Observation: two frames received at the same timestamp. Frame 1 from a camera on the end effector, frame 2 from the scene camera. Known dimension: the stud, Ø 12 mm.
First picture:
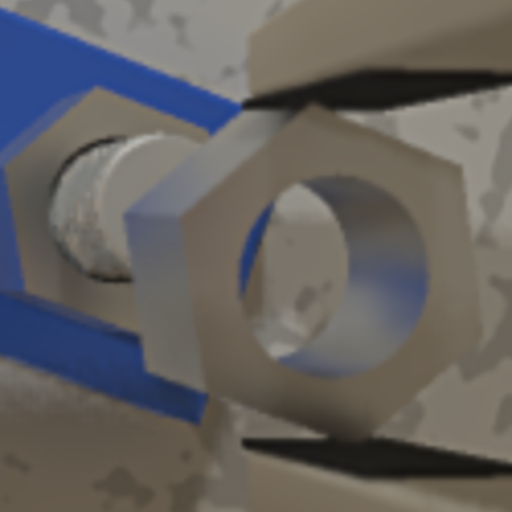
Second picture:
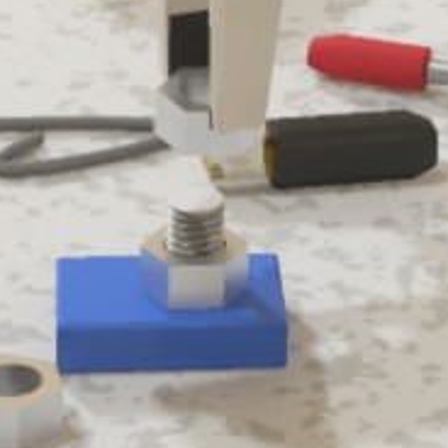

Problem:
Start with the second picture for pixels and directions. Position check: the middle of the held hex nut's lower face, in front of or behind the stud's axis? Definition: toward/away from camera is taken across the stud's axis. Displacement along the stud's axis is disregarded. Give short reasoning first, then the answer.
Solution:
The second picture: leading end at [209, 133], stud at [196, 197]
The first picture: leading end at [262, 268], stud at [166, 204]
Let g be the gap along the axis, d the offset away from the second picture's camera, and s the offset to the right in the second picture
s ≈ 2.3 mm
In the second picture it looks 12.8 mm out along the axis: 0.9 g + 0.44 d = 12.8
In the first picture it looks 5.2 mm across the axis (down is positive): -0.87 d + 0.5 s = 5.2
Solving: g = 16.5 mm, d = -4.7 mm
Final answer: In front
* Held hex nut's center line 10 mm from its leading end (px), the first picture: [333, 277]
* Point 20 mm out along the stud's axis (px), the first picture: [281, 191]
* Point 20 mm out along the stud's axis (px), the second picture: [198, 108]
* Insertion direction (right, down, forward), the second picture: [-0.08, 0.94, 0.34]
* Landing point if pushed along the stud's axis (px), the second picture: [207, 207]
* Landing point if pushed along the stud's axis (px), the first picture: [169, 269]
